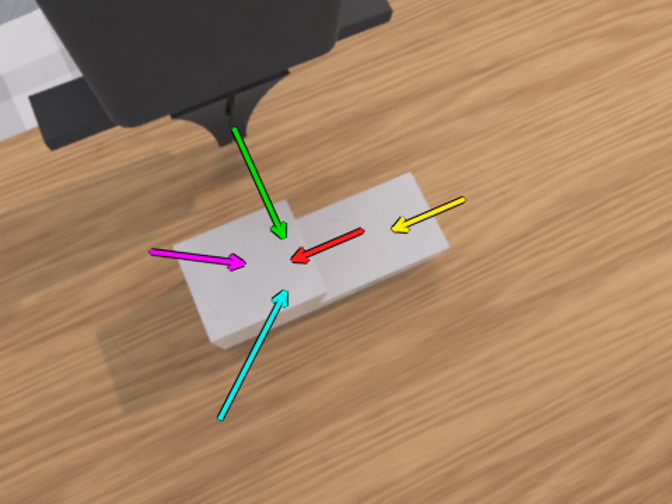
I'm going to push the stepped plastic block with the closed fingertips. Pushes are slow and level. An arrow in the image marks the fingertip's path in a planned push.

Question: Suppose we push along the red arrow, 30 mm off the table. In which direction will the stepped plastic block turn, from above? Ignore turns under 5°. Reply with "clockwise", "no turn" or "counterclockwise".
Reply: no turn

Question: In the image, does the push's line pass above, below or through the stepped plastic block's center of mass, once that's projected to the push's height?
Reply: Through it

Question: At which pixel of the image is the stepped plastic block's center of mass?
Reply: (292, 266)

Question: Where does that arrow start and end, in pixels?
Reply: From (361, 230) to (294, 259)
